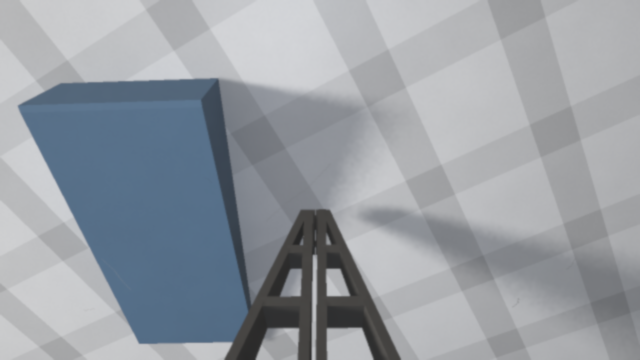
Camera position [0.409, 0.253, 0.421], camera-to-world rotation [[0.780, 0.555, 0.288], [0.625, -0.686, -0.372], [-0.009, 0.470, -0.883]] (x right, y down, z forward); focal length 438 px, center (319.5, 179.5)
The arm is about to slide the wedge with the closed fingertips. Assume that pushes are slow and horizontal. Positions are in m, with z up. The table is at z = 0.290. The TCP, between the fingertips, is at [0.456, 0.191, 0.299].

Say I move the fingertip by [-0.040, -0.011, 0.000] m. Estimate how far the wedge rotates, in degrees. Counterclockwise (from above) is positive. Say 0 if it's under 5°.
14

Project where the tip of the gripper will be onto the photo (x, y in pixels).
[195, 169]

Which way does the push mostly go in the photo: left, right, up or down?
left
